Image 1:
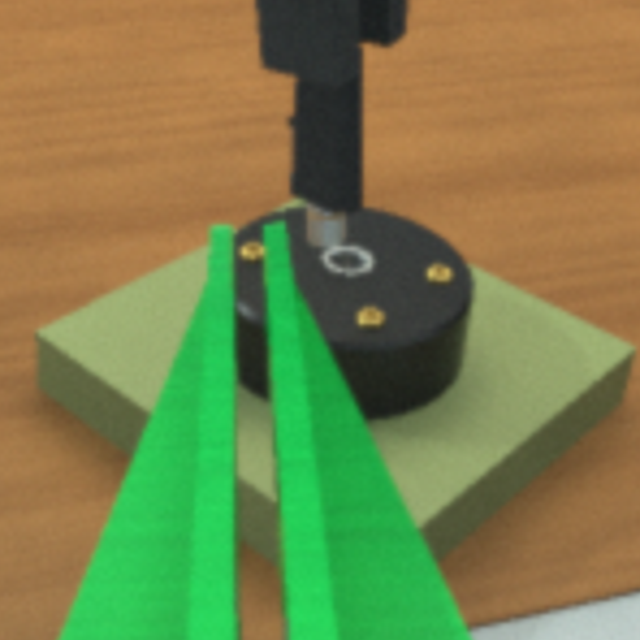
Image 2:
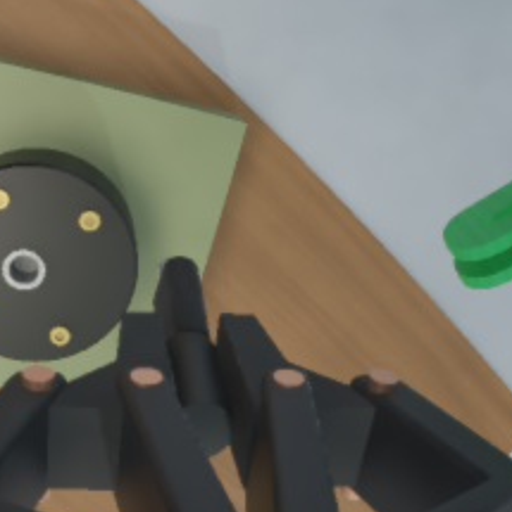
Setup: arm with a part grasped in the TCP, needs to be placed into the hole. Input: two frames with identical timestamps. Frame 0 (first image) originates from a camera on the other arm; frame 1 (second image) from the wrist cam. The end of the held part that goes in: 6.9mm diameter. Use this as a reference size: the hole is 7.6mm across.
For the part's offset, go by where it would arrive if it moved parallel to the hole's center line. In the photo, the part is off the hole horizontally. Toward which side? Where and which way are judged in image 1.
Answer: The left side

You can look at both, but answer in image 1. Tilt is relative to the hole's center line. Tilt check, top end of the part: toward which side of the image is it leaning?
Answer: Left

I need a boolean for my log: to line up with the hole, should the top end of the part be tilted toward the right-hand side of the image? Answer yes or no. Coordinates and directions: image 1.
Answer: yes

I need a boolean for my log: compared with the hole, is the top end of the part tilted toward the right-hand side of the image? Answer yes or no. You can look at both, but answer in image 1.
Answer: no

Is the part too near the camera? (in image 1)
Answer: Yes

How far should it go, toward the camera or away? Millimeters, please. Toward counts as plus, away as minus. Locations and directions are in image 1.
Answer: -36.9 mm
